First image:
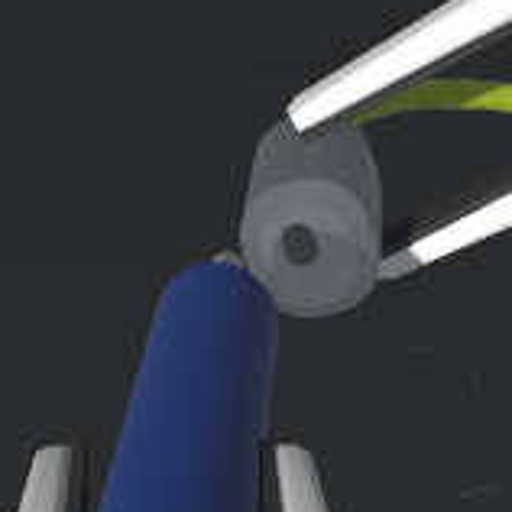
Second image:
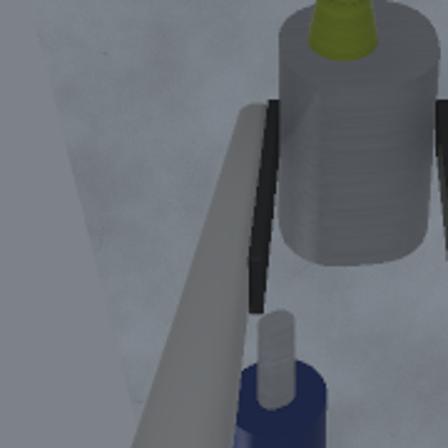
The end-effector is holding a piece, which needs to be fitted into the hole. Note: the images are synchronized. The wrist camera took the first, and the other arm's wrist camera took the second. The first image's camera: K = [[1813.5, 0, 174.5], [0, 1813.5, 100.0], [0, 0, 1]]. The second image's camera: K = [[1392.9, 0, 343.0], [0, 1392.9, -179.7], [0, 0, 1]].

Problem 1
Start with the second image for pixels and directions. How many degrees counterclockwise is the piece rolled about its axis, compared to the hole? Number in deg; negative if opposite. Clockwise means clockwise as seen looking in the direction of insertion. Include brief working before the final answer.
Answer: Across its leading end, its midline runs from (259, 328) to (293, 315)
Matched to the hole, that would run from (257, 323) to (295, 320)
So it's rolled about 19° clockwise
Final answer: -19
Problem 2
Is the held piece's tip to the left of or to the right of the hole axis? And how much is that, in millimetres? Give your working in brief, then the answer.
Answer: Leading end at (276, 321), hole at (336, 229)
Gap along the axis ≈ 18.0 mm
Pushed straight in, it lands at (277, 205)
Its miss has a component of 60.2 px left
Scale that way ≈ 9.07 px/mm
Offset = 60.2 / 9.07 = 6.6 mm
Final answer: 6.6 mm left
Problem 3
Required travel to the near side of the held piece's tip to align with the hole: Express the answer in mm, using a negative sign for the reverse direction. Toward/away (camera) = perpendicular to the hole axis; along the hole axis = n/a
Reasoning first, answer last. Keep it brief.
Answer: The second image: leading end at (276, 321), hole at (336, 229)
The first image: leading end at (228, 272), hole at (300, 245)
Let g be the gap along the axis, d the offset away from the second image's camera, and s the offset to the right in the second image
s ≈ -6.6 mm
In the second image it looks 10.6 mm out along the axis: 0.72 g - 0.69 d - 0.02 s = 10.6
In the first image it looks 3.5 mm out along the axis: 0.38 g + 0.49 d + 0.79 s = 3.5
Solving: g = 18.1 mm, d = 3.7 mm
Final answer: 3.7
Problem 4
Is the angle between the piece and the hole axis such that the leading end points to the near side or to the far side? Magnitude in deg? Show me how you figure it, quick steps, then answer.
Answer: Leading end at (276, 321)
20 mm back along its center line: (276, 438)
If it were straight, that would be at (276, 438)
The difference has a component of 0.0 px to the near side
At about 6.89 px/mm, that's 0.0 / 6.89 = 0.0 mm
Its back end leans asin(0.0 / 20) = 0° that way
Final answer: 0°
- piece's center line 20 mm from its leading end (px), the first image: (209, 361)
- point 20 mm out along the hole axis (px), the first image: (290, 323)
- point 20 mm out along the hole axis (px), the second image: (332, 359)
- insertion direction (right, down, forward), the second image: [0.03, -0.89, -0.46]
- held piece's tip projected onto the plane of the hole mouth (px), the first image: (242, 206)
